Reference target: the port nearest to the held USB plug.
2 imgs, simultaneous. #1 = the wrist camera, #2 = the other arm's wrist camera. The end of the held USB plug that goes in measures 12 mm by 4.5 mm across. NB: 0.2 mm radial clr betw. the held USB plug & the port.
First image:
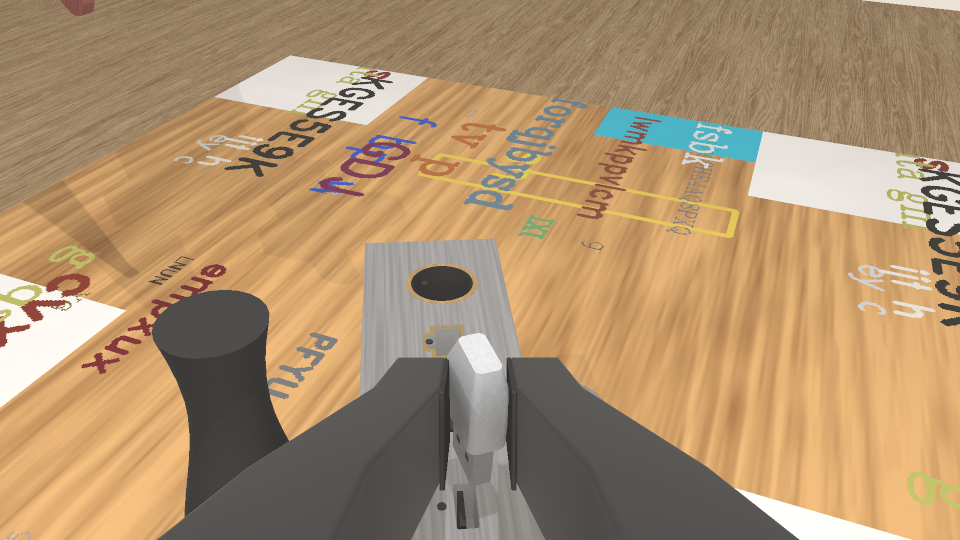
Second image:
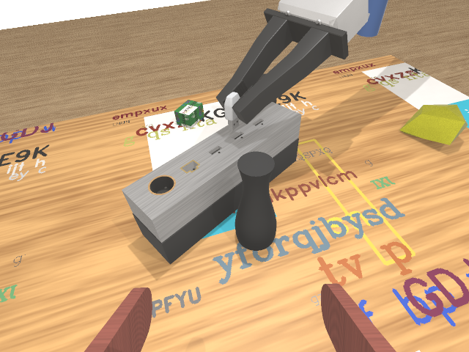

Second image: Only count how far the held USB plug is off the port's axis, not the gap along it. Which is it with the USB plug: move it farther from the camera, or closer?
Move it farther from the camera, 1.2 mm.
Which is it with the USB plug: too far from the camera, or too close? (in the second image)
Too close to the camera, 1.2 mm.
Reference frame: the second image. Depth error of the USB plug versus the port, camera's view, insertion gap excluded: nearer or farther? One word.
nearer
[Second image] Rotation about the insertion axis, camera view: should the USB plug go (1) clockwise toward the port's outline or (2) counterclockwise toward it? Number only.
1
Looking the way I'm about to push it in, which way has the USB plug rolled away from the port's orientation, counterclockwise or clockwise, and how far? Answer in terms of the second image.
Counterclockwise, 15°.
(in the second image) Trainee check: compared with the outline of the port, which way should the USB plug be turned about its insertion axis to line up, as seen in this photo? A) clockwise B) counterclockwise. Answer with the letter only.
A
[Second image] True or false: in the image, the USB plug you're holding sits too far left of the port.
True
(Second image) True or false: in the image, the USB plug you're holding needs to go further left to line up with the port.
False
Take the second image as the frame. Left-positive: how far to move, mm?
-3.2 mm
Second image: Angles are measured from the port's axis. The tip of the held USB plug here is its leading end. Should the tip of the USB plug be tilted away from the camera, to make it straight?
Yes
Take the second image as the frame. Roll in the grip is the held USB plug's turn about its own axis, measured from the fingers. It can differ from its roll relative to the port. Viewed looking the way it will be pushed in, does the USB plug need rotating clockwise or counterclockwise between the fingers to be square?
clockwise
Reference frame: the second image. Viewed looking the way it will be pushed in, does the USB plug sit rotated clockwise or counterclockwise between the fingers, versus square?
counterclockwise
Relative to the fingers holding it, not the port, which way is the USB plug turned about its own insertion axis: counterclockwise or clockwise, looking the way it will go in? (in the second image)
Counterclockwise
